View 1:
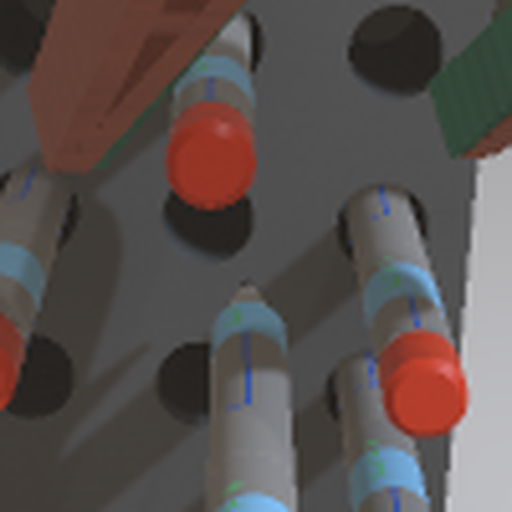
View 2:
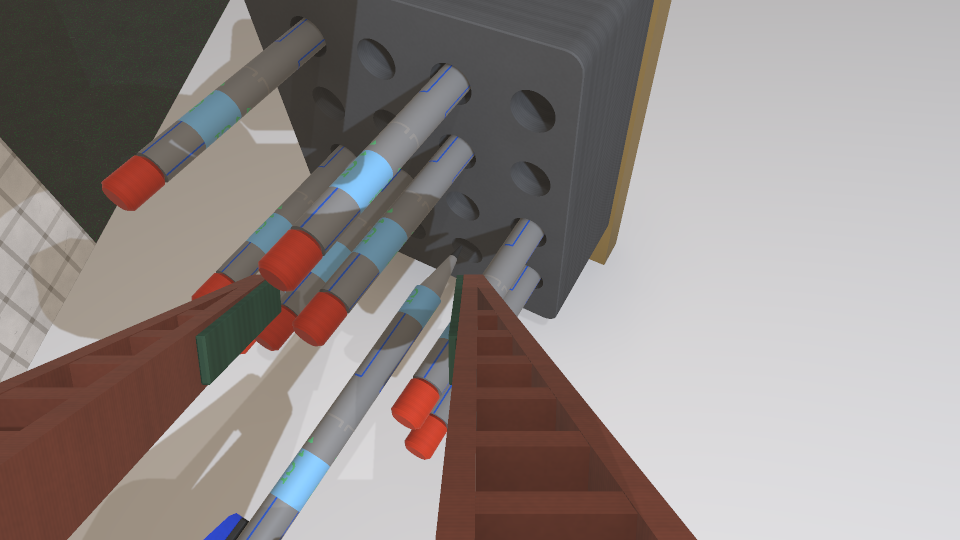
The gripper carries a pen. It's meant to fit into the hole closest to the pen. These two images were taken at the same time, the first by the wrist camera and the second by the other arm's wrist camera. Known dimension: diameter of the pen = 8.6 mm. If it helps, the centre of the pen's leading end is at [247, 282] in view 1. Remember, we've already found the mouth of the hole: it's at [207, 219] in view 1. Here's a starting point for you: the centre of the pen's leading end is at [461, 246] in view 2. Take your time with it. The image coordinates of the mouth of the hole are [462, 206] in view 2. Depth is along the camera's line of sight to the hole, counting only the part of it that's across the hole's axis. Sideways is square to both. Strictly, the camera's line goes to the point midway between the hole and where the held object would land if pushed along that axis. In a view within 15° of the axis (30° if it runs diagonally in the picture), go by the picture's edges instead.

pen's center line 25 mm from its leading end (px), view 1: [249, 355]
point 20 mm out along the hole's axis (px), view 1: [205, 262]
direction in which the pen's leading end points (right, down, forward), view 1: [-0.01, -0.41, 0.91]
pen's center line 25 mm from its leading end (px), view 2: [416, 310]
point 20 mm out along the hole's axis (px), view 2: [427, 252]
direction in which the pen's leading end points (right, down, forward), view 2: [0.49, -0.75, 0.45]
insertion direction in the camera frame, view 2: [0.50, -0.72, 0.49]
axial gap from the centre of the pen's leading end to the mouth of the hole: 10.2 mm
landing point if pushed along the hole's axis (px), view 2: [478, 223]
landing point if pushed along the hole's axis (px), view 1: [247, 259]

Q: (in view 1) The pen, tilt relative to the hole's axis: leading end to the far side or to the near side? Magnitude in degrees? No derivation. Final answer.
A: near side, 3°

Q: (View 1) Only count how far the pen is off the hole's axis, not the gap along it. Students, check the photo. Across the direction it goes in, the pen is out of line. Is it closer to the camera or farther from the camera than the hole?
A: Farther

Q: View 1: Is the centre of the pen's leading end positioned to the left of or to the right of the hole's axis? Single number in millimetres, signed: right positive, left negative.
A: +5.1
